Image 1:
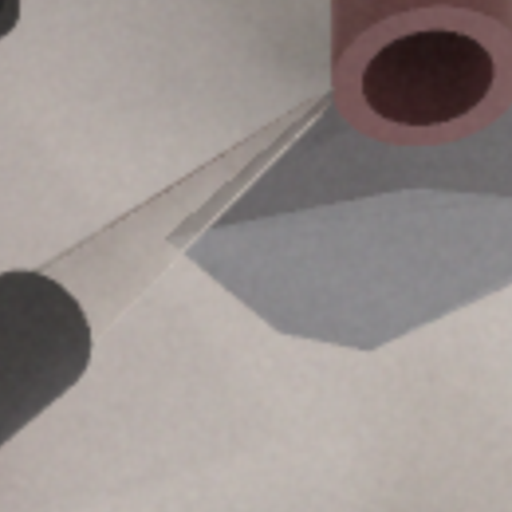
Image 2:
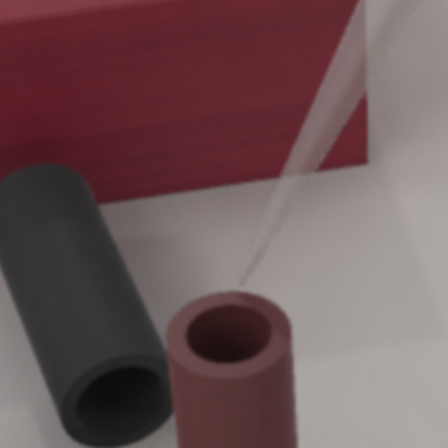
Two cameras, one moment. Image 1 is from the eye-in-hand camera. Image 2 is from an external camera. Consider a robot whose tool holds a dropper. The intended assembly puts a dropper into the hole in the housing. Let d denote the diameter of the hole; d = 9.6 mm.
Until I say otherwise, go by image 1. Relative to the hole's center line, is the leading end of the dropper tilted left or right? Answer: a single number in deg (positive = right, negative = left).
22

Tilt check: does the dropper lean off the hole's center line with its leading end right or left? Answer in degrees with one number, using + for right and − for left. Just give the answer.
22

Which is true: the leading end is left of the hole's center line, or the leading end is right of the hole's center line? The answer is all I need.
left

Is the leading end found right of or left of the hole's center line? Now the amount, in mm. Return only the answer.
left, 7.9 mm

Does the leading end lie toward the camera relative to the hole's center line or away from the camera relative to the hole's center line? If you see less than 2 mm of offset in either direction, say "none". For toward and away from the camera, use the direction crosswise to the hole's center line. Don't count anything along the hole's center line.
none

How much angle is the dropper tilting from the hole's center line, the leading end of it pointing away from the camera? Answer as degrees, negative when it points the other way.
25
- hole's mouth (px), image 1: (427, 78)
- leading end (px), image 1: (320, 102)
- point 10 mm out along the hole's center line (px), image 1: (430, 170)
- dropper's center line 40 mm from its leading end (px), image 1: (83, 291)
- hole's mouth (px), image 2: (228, 333)
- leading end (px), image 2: (239, 282)
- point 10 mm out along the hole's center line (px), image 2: (223, 266)
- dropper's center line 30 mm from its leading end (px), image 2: (358, 57)
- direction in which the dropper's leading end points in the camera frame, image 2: [-0.43, 0.83, 0.36]
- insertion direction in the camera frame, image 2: [0.05, 0.77, 0.64]
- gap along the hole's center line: 0.5 mm
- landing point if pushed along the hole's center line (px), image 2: (240, 285)
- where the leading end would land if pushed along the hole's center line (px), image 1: (320, 97)
